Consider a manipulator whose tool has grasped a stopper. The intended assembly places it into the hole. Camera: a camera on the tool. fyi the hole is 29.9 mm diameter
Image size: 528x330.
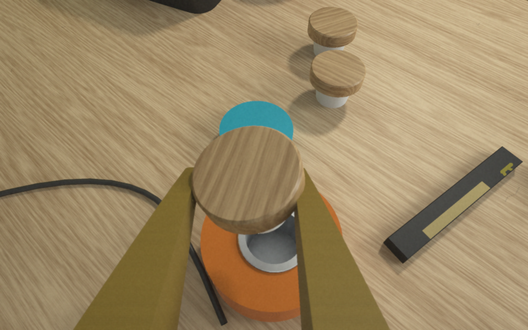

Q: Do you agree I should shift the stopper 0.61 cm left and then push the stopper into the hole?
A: No. That move goes the wrong way. Tilt the stopper's upper end 11° right, pivoting on its bottom. Move the stopper 0.61 cm right. Then slide it straight in.
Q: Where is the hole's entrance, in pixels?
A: (274, 235)
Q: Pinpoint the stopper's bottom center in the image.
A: (261, 205)
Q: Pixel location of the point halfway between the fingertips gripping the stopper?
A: (245, 170)
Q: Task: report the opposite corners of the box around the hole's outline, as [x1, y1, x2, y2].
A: [245, 209, 302, 263]
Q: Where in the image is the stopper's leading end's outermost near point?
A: (260, 233)
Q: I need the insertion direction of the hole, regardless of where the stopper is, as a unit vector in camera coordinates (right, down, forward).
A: [0.00, 0.53, 0.85]
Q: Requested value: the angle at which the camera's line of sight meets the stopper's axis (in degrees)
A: 27°
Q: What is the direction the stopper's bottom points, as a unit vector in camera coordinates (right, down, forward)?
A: [0.19, 0.52, 0.83]
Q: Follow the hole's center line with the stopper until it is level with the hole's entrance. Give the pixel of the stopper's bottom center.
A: (262, 235)
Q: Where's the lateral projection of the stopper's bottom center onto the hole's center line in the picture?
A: (276, 205)
